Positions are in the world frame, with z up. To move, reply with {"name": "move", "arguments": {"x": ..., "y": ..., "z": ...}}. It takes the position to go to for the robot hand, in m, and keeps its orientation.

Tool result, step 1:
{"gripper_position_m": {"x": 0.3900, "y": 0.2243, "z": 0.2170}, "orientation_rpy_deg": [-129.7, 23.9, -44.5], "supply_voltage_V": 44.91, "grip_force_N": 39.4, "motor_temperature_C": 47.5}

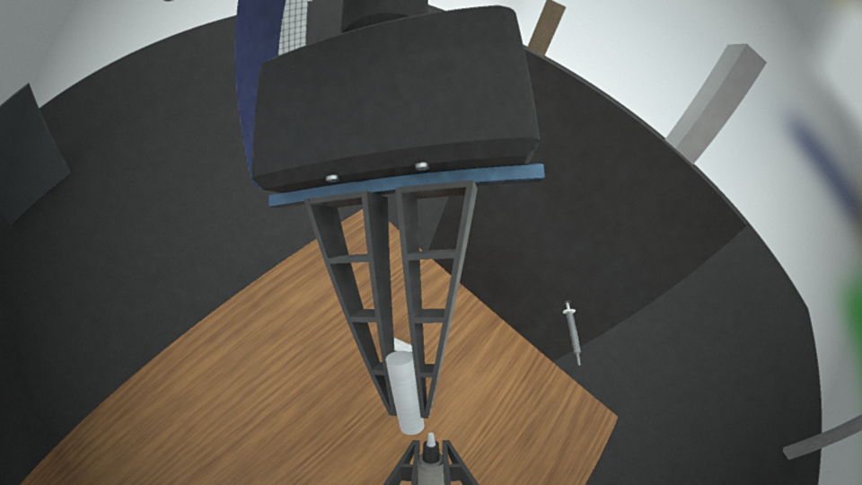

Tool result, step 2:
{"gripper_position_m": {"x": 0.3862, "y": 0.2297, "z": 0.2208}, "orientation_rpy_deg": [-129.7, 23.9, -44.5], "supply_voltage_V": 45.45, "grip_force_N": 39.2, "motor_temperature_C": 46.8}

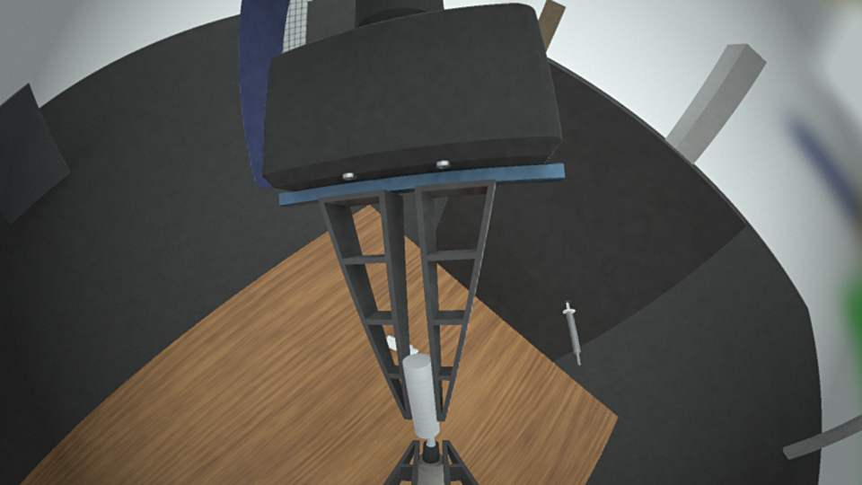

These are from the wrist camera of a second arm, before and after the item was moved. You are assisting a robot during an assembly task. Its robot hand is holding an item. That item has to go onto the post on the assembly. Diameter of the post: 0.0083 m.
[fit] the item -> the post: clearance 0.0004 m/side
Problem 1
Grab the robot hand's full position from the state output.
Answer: {"x": 0.3862, "y": 0.2297, "z": 0.2208}

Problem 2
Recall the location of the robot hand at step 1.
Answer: {"x": 0.3900, "y": 0.2243, "z": 0.2170}

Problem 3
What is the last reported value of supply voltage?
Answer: 45.45 V
